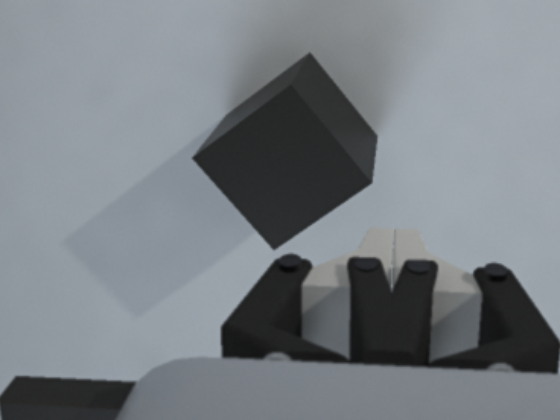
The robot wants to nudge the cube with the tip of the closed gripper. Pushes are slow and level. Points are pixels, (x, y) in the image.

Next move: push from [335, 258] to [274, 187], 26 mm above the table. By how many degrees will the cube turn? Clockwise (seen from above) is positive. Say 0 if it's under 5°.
33
